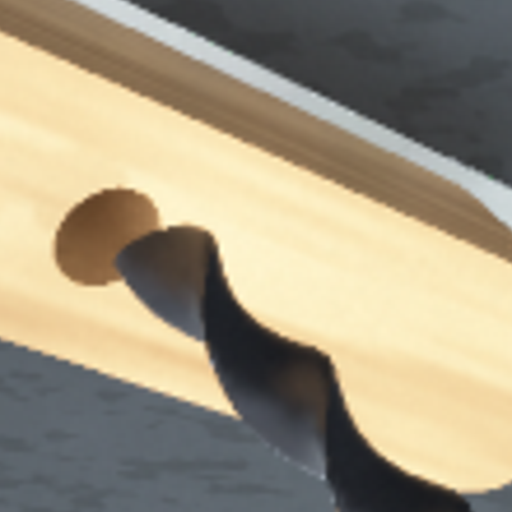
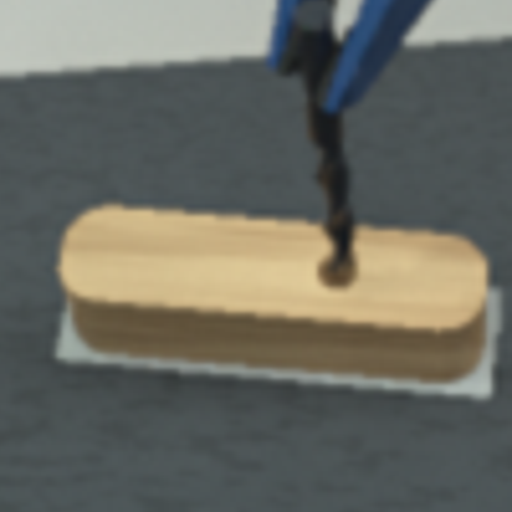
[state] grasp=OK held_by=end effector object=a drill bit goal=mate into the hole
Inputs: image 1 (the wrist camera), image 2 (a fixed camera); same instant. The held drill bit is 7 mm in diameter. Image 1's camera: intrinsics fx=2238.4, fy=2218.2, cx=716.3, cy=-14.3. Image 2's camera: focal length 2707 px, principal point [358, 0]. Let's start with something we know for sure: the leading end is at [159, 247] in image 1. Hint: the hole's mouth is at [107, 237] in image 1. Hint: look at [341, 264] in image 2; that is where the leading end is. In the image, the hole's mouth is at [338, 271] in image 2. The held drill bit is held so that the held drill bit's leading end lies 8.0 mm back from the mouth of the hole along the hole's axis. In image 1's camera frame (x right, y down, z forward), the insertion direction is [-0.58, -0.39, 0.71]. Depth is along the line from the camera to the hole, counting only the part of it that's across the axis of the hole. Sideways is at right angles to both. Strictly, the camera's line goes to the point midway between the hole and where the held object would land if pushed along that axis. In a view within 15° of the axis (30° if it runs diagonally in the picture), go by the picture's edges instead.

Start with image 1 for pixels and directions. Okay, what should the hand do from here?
Shift the drill bit 2.3 mm left and 2.5 mm to the far side. Then slide it straight in.

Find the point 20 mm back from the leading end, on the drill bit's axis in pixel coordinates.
[286, 388]

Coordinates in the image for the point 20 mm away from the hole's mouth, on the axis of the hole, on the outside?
[220, 373]

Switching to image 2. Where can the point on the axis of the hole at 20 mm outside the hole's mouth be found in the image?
[333, 216]

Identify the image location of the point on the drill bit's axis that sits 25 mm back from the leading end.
[333, 195]

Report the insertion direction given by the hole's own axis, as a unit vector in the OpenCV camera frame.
[0.03, 0.59, 0.80]

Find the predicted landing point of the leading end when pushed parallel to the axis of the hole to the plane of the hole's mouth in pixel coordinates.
[343, 285]

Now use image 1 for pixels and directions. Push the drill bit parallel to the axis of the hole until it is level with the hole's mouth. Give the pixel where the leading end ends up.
[116, 197]

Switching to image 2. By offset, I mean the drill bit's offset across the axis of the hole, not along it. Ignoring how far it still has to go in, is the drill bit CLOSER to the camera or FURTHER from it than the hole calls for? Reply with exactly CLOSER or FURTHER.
CLOSER

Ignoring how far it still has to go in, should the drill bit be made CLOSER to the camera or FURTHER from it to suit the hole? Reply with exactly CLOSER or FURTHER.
FURTHER
